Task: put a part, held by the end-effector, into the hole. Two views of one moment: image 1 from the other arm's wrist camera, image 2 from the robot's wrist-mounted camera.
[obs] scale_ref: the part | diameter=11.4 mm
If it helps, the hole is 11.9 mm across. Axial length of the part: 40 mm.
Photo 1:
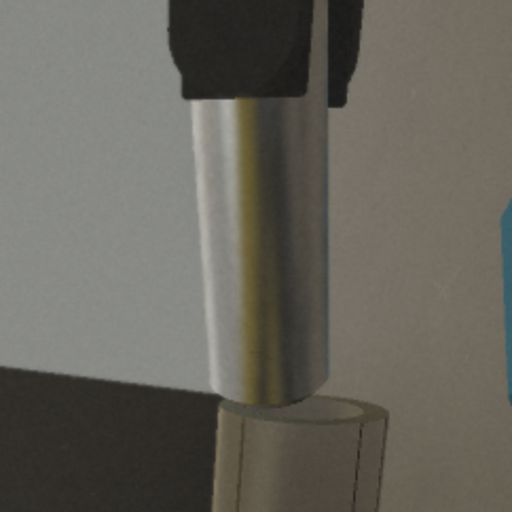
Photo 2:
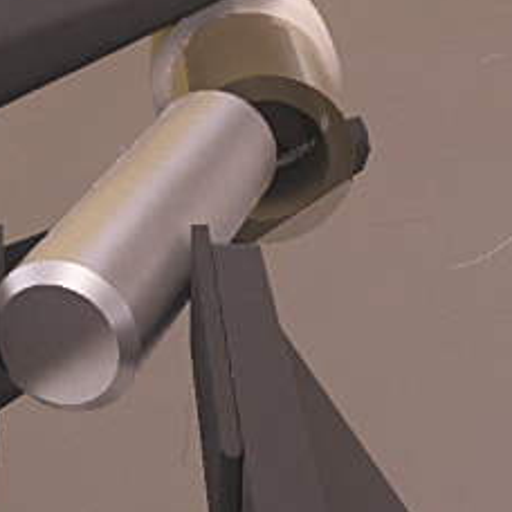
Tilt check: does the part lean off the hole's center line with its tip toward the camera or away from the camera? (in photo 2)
Away

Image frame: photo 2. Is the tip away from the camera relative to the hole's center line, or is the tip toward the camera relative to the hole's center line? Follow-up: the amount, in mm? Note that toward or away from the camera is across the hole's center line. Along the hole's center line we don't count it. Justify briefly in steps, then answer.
Photo 2: tip at (218, 146), hole at (265, 160)
Photo 1: tip at (268, 386), hole at (302, 408)
Let g be the gap along the axis, d the offset away from photo 2's camera, and s the offset to the right in photo 2
s ≈ -3.9 mm
In photo 2 it looks -2.2 mm out along the axis: 0.4 g + 0.92 d + 0.03 s = -2.2
In photo 1 it looks 2.0 mm out along the axis: 0.98 g + 0.18 s = 2.0
Solving: g = 2.8 mm, d = -3.5 mm
So: Toward, 3.5 mm

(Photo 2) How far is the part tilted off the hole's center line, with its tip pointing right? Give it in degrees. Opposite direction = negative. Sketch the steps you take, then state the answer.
Tip at (218, 146)
30 mm back along its center line: (106, 284)
If it were straight, that would be at (247, 301)
The difference has a component of 134.9 px left
At about 13.5 px/mm, that's 134.9 / 13.5 = 10.0 mm
Its back end leans asin(10.0 / 30) = 19° that way, so its tip points right
So: 19

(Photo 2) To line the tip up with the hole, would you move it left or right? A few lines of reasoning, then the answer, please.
Tip at (218, 146), hole at (265, 160)
Gap along the axis ≈ 2.7 mm
Pushed straight in, it lands at (216, 135)
Its miss has a component of 42.1 px left
Scale that way ≈ 10.84 px/mm
Offset = 42.1 / 10.84 = 3.9 mm
So: Right
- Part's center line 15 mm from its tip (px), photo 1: (263, 241)
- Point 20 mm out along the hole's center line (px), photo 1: (320, 203)
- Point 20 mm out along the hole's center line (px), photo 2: (289, 256)
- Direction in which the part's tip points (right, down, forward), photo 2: [0.35, -0.23, 0.91]
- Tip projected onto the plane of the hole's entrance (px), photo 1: (266, 413)

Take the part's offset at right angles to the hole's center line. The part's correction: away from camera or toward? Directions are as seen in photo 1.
Away from the camera.

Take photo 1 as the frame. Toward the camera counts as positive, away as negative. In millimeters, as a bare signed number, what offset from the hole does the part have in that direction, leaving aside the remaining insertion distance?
3.9
